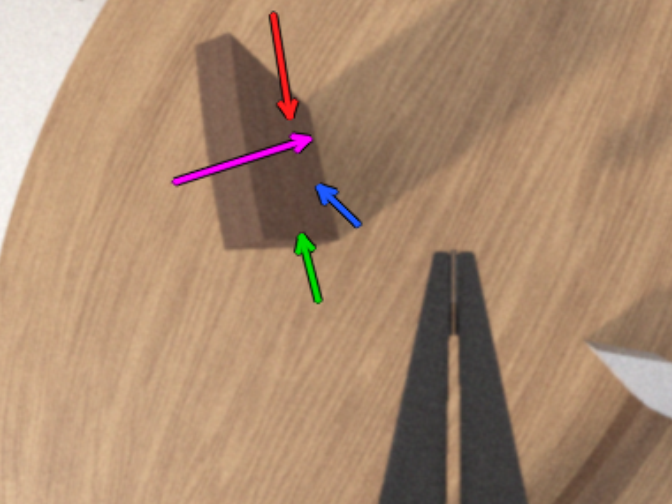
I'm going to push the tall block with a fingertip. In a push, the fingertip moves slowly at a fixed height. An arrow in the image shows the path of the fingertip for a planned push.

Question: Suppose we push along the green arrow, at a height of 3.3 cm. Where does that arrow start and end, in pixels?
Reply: From [318, 300] to [301, 236]

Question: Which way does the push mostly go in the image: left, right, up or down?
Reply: up

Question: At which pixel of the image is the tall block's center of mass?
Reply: [276, 159]

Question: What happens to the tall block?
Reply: It slides along with almost no turn.
